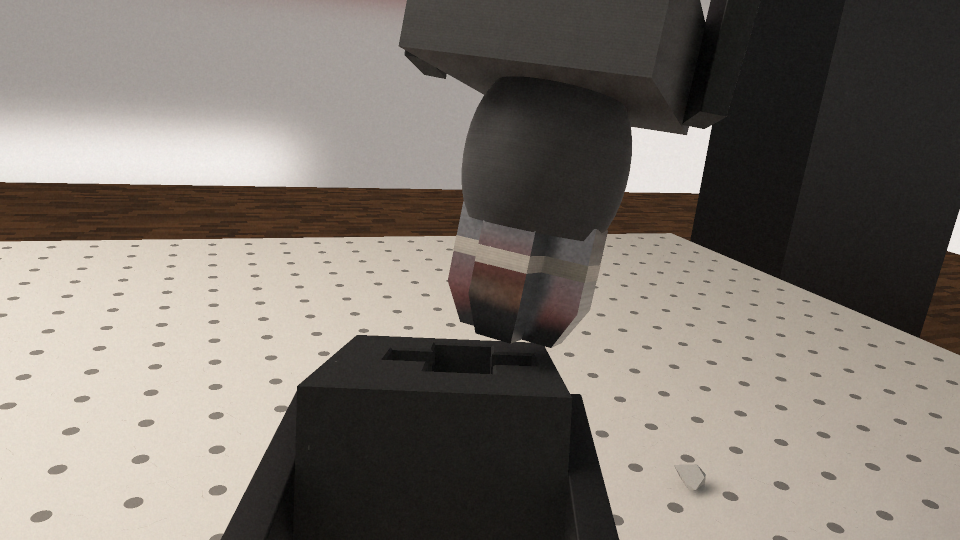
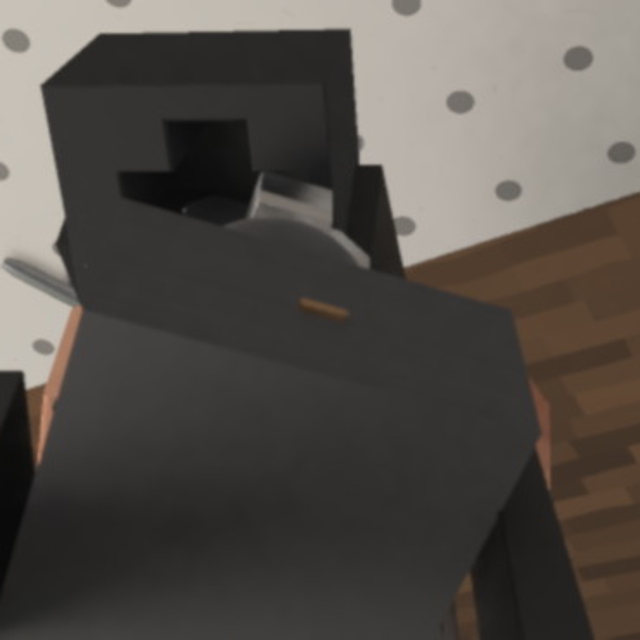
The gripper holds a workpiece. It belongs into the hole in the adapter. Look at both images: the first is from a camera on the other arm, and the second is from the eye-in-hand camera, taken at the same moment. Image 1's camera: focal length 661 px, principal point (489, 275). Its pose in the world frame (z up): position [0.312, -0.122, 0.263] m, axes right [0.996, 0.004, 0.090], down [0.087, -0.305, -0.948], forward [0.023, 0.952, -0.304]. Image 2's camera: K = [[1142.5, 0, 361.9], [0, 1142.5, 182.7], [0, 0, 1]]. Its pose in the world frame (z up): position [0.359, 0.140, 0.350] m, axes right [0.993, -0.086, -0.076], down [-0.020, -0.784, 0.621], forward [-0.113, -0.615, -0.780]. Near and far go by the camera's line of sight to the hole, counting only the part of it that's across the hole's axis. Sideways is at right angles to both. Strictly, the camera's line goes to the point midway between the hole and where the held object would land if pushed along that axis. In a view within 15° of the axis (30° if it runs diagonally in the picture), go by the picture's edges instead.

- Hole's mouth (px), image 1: (461, 356)
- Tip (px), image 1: (510, 332)
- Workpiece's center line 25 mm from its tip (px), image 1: (533, 223)
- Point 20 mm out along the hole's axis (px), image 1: (465, 269)
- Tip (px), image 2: (271, 233)
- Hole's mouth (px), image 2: (216, 209)
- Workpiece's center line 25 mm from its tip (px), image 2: (263, 316)
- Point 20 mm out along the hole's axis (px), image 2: (185, 264)
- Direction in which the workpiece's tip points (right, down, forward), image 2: [-0.02, -0.46, 0.89]
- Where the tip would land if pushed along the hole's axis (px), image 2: (278, 217)
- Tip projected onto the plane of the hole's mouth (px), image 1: (509, 359)

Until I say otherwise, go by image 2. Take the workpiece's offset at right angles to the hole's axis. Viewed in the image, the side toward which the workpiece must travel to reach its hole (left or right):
Left

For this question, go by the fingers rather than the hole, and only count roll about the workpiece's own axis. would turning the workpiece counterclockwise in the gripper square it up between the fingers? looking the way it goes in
yes

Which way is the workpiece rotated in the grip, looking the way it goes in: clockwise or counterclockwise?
clockwise

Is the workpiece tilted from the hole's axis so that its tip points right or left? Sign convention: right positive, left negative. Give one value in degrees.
-9

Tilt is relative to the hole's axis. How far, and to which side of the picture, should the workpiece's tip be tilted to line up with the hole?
9° to the right

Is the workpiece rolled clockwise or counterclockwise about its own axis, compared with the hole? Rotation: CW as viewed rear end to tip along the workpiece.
Clockwise

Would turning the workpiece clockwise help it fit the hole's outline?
No.

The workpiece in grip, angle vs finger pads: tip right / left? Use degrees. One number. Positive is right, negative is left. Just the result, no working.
0

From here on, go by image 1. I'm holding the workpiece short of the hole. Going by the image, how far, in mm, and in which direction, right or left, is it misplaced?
10.9 mm, right

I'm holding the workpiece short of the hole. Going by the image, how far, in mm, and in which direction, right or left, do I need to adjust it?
10.9 mm, left
